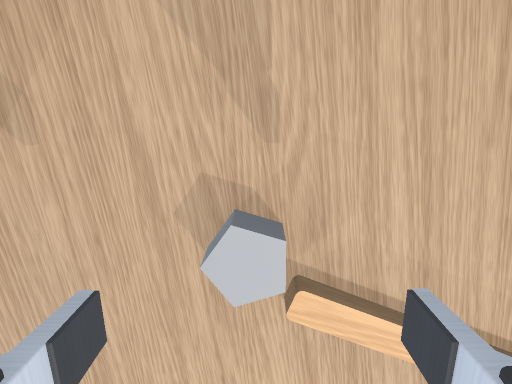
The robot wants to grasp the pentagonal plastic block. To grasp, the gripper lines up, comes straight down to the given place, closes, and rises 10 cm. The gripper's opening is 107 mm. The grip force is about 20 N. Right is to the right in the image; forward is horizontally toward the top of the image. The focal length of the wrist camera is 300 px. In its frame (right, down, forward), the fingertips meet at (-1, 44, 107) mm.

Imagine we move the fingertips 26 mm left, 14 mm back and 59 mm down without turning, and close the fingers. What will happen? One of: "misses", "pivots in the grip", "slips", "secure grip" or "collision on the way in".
secure grip

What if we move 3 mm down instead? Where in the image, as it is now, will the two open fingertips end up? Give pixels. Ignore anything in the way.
(108, 310) and (399, 309)

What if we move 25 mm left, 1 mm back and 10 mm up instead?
(13, 336) and (338, 335)

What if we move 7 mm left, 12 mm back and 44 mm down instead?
(136, 279) and (345, 278)

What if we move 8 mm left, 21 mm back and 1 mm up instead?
(86, 367) and (375, 366)

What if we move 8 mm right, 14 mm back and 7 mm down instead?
(136, 336) and (410, 335)

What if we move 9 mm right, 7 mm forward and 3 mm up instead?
(122, 303) and (437, 302)

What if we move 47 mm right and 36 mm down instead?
(241, 266) and (468, 265)
